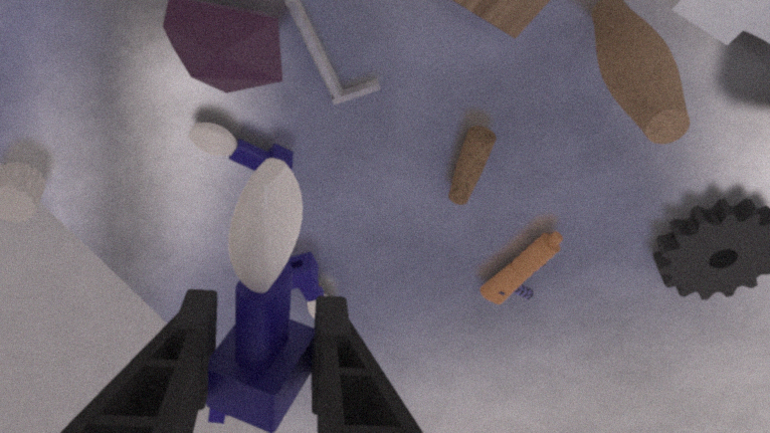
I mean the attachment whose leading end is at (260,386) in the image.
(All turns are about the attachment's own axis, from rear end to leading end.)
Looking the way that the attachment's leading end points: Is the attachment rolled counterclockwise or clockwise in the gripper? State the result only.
Clockwise
